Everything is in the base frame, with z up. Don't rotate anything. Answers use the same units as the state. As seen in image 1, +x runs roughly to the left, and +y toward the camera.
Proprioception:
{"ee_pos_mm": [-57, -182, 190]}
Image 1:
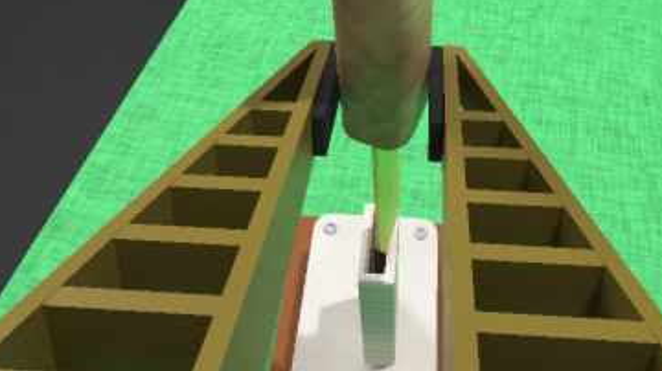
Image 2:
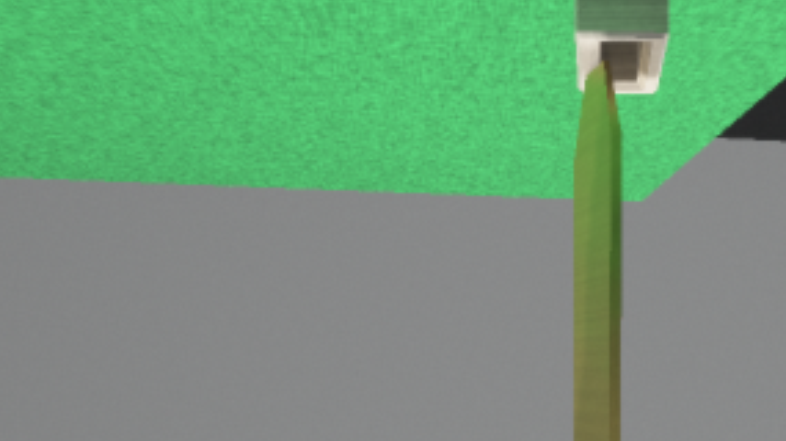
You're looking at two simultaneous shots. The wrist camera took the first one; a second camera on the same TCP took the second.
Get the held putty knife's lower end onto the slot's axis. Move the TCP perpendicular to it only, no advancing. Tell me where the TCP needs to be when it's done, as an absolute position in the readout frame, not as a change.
[-55, -182, 190]
